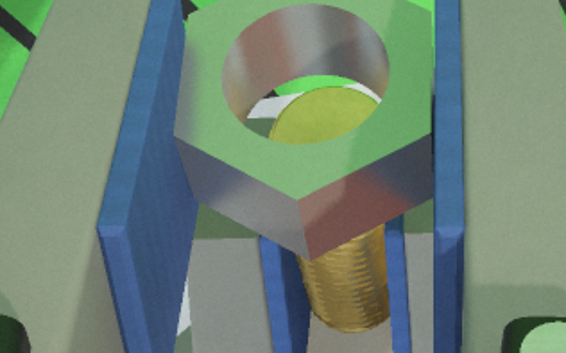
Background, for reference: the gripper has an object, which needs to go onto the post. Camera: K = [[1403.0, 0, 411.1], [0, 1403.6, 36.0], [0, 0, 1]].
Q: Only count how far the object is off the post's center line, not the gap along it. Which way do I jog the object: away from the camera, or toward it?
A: away

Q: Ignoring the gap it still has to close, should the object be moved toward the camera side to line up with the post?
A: No

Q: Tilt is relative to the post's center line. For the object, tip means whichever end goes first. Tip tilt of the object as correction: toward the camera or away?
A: As correction, the tip should be tilted 7° away from the camera.

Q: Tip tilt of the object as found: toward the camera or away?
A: As found, the tip is tilted 7° toward the camera.

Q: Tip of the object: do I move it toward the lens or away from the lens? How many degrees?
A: Away from the lens, 7°

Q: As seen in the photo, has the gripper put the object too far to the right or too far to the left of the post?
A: It has put it too far to the left.
